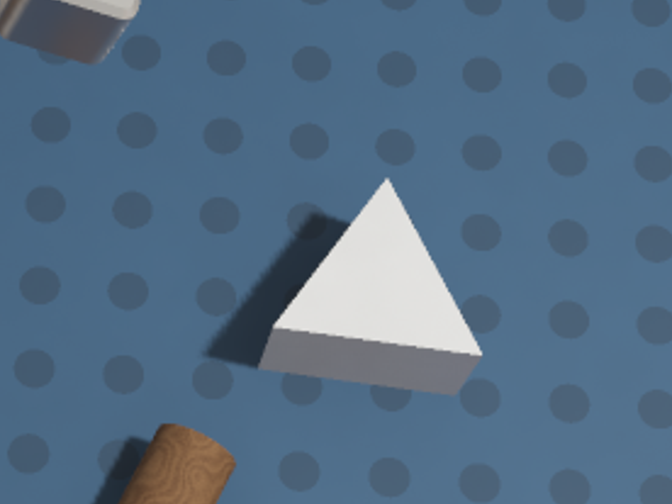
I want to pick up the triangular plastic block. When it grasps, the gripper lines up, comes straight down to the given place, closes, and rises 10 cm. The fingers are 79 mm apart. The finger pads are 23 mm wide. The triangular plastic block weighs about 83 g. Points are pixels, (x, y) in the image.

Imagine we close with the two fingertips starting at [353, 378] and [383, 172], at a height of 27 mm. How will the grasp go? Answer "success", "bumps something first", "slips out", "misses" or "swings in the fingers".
success
